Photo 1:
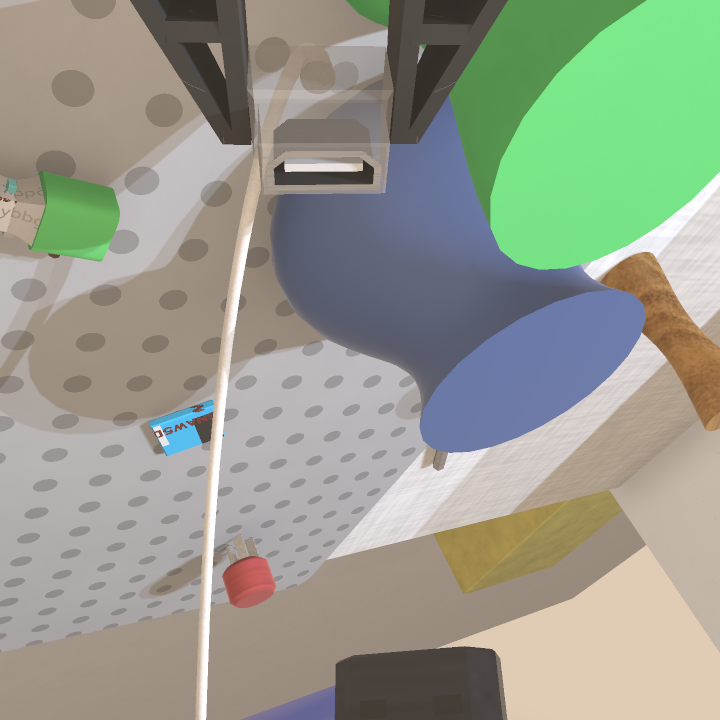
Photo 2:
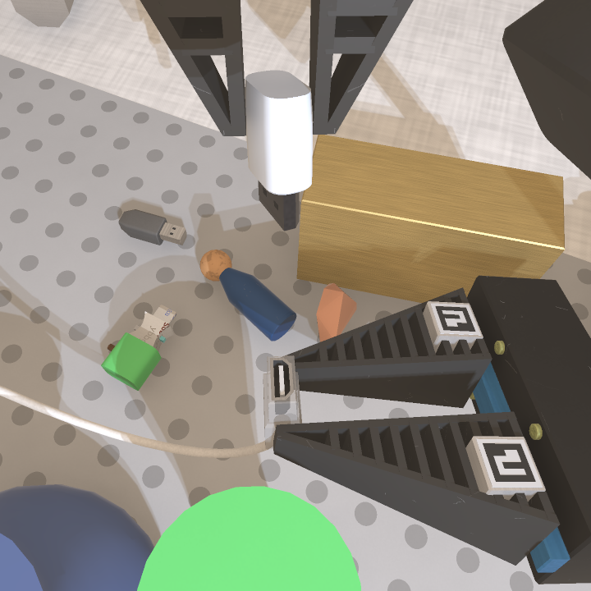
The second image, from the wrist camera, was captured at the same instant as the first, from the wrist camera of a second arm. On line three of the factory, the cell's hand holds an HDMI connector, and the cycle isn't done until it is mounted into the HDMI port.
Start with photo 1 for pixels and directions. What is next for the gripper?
Tilt the HDMI connector's tail end 4° right, pivoting on its tip. Roll it 21° clockwise, as seen from its tail end. Move the HDMI connector 4.9 mm left and 0.6 mm toward the camera. Then push it straight in.
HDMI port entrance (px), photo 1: (324, 171)
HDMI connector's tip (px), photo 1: (414, 656)
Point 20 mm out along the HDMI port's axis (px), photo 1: (331, 272)
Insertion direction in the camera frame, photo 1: [-0.08, -0.81, 0.59]
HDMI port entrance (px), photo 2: (281, 378)
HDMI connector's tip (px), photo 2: (280, 213)
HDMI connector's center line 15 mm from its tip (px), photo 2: (279, 149)
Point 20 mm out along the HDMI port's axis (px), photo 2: (281, 334)
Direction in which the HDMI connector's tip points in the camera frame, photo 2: [0.00, 0.76, 0.65]
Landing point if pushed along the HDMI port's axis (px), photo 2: (282, 391)
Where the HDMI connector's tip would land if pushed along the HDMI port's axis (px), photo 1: (358, 171)
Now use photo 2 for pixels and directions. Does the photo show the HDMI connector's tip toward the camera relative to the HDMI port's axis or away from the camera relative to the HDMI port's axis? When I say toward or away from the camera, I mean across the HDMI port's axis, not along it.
Toward
